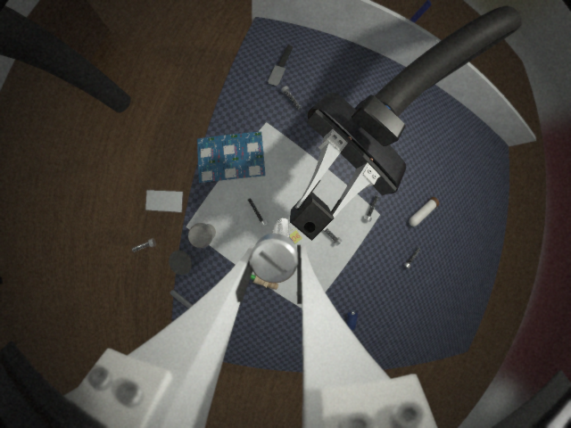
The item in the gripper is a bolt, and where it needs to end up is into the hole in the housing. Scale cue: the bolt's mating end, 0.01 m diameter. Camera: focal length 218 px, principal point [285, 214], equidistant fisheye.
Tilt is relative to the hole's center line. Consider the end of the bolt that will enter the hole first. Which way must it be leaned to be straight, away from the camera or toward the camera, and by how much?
Toward the camera, 6°

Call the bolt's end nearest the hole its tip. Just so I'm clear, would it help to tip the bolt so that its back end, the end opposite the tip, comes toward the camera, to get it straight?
No

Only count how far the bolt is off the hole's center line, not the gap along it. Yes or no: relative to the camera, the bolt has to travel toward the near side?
No

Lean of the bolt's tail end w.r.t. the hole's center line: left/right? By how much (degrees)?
0°

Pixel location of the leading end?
[283, 225]

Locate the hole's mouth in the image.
[309, 227]

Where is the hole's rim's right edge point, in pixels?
[315, 227]

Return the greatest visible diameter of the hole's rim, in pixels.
12

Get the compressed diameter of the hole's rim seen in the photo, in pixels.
11

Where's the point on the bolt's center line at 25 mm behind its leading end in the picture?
[280, 235]

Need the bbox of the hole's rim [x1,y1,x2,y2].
[303, 221, 315, 232]

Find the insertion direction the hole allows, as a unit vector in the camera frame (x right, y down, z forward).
[0.05, -0.29, 0.96]

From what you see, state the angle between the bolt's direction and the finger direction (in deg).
6

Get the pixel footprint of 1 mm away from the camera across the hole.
1.1

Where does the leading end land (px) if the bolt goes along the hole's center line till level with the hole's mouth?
[286, 207]

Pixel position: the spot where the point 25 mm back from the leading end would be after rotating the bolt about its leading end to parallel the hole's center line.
[280, 239]

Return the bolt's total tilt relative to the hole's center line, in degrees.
6
